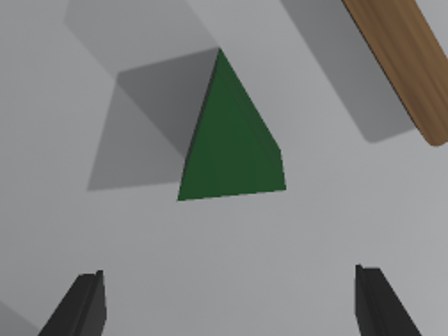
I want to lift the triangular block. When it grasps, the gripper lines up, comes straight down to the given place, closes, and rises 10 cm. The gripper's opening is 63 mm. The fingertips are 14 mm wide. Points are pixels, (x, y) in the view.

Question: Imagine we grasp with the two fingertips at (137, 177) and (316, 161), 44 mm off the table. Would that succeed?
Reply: No
